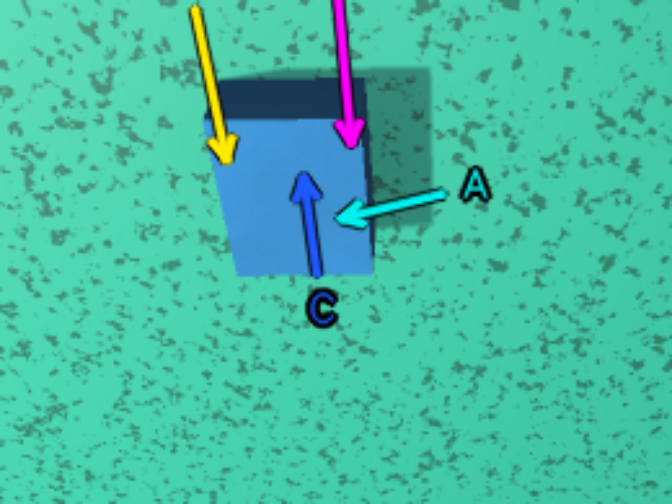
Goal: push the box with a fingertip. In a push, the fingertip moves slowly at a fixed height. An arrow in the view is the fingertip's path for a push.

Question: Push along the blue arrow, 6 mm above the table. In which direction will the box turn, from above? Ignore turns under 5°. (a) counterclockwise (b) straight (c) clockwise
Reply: b
